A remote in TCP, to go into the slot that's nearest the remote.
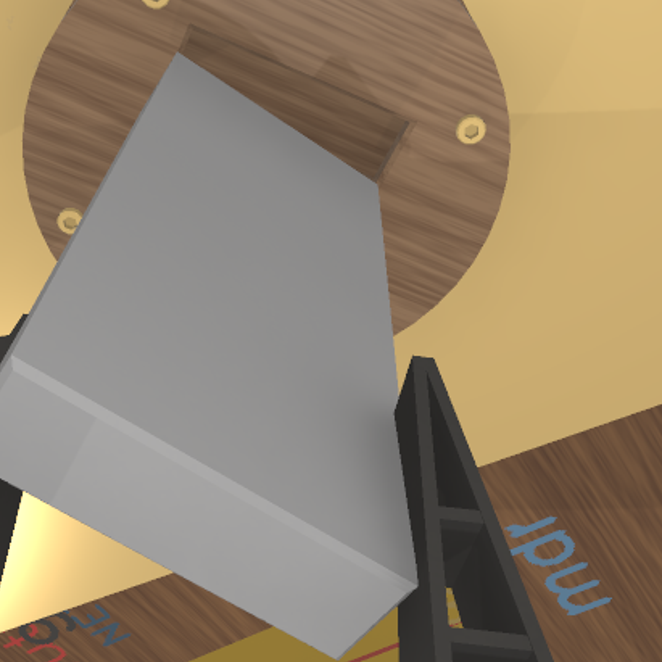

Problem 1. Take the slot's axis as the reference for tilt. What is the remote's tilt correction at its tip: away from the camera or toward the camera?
The tip needs 4° toward the camera.
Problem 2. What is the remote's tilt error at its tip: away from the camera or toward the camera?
The tip is off by 4° away from the camera.
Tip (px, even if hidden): (260, 146)
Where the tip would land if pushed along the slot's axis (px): (260, 127)
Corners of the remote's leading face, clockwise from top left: (179, 56), (371, 184), (335, 230), (147, 109)
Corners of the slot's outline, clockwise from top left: (192, 29), (410, 124), (375, 186), (164, 98)
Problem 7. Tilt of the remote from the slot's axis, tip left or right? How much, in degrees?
Right, 3°
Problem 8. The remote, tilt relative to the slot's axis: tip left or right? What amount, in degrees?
Right, 3°
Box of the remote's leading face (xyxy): [147, 56, 371, 230]
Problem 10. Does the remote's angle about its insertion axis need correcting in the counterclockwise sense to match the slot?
Yes.
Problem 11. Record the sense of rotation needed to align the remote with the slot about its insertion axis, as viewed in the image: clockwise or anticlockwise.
anticlockwise
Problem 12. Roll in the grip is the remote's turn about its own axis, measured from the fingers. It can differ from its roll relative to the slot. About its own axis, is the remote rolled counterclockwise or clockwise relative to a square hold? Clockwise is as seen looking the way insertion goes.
Clockwise
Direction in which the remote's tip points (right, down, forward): [0.11, -0.52, 0.85]
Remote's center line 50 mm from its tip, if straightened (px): (257, 278)
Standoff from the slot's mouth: 10 mm
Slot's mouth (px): (287, 111)
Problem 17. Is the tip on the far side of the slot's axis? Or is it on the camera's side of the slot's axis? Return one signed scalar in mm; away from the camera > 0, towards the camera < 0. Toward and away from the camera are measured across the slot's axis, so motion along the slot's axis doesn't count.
3
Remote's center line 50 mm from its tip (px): (239, 256)
